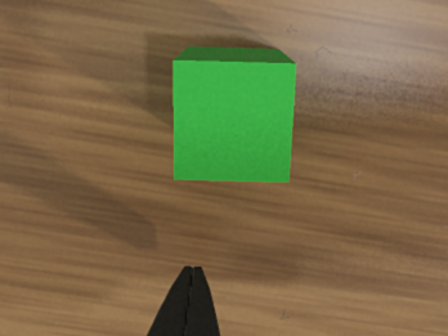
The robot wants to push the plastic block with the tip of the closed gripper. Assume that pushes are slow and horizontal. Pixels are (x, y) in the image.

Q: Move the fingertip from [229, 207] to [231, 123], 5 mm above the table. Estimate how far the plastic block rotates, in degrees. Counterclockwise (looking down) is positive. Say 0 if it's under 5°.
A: 0

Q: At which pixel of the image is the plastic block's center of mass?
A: [232, 106]
